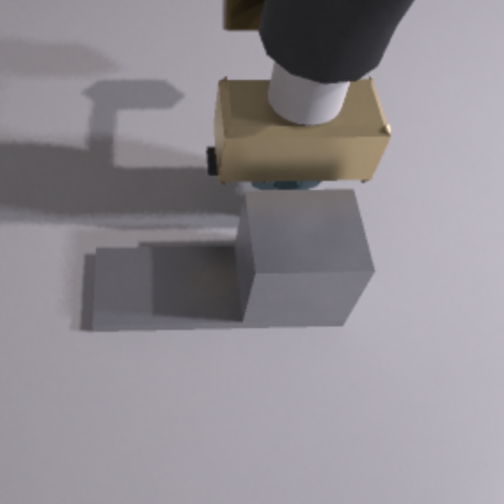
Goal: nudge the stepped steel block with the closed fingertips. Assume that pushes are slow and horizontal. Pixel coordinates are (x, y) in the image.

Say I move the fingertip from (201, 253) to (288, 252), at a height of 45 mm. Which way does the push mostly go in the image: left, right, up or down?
right

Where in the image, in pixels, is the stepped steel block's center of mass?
(274, 265)

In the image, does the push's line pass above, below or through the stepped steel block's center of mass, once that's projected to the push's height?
Through it

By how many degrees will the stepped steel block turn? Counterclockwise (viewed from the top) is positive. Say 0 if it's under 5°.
0
